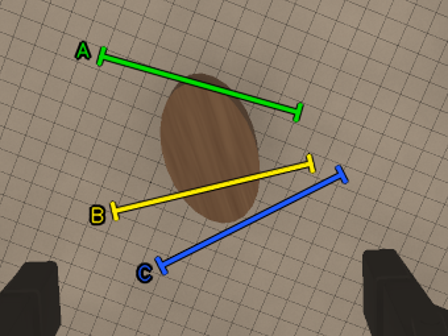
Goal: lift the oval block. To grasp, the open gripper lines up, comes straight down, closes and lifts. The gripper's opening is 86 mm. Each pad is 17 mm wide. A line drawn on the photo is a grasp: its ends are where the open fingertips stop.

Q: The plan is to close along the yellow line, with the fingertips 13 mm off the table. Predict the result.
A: It's held firmly, and lifts cleanly.
